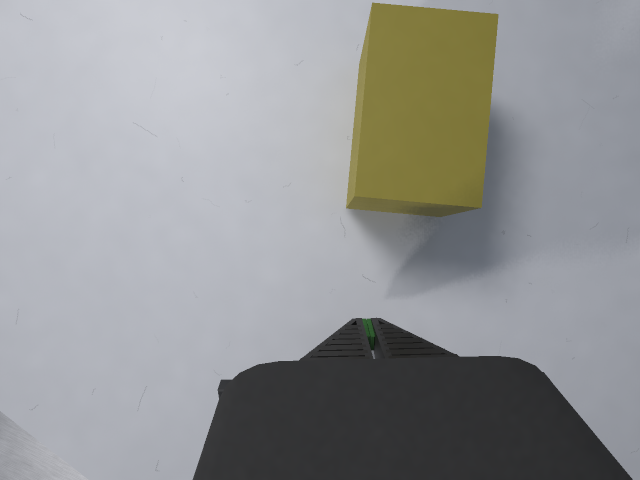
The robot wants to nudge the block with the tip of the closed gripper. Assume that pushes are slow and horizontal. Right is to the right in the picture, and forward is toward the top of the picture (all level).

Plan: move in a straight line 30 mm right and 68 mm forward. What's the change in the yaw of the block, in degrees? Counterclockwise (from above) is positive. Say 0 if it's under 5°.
11

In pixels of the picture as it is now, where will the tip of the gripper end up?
(425, 188)

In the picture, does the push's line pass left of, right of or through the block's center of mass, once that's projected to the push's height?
Right of it

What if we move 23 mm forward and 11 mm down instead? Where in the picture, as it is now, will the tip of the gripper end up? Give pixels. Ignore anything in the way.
(363, 276)
